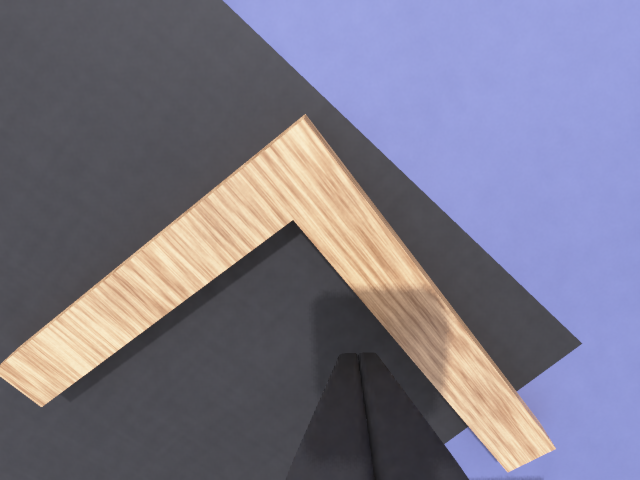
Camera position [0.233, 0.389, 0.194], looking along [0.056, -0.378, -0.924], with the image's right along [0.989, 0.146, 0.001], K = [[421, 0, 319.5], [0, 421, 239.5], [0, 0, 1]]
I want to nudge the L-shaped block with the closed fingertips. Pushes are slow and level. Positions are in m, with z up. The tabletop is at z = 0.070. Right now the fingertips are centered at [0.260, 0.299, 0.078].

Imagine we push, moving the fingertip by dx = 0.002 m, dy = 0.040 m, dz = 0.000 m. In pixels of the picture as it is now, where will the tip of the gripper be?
[388, 256]

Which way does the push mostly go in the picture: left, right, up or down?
up

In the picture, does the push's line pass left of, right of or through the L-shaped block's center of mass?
Right of it

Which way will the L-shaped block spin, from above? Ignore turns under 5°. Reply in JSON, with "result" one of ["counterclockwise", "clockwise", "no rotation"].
{"result": "counterclockwise"}
